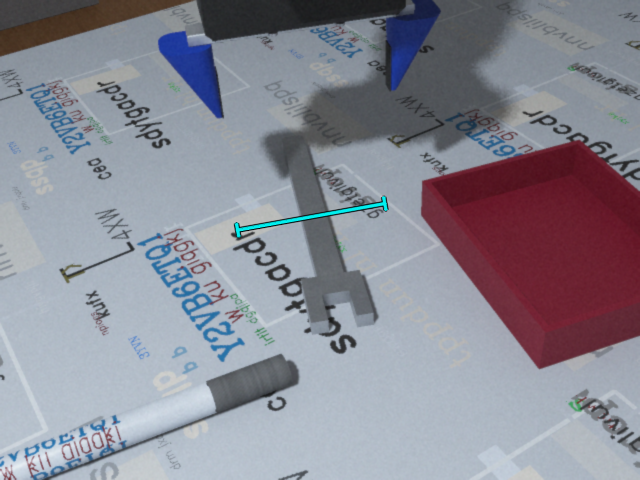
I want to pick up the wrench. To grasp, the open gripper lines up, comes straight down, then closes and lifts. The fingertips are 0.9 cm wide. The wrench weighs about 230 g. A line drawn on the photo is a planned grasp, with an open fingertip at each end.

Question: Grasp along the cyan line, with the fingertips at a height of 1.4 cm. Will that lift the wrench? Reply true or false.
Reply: false
